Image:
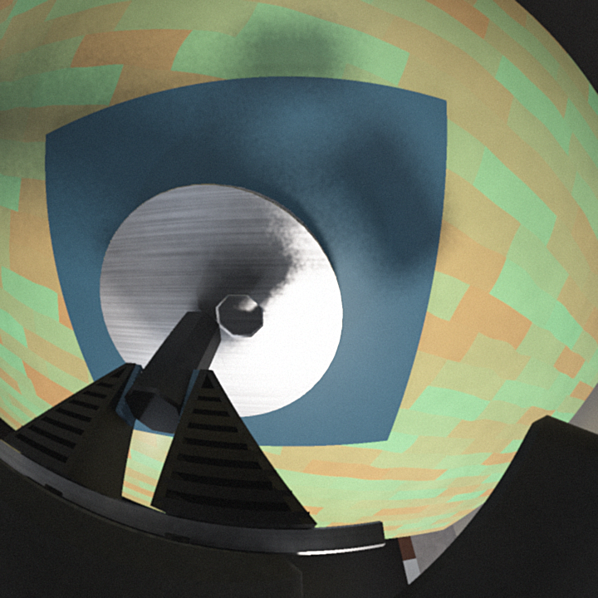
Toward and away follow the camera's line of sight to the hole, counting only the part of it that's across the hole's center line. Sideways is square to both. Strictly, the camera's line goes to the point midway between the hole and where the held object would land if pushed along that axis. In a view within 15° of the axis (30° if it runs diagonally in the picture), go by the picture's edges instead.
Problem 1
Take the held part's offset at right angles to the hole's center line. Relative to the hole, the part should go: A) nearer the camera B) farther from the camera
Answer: A
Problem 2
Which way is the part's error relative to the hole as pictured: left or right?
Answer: Left
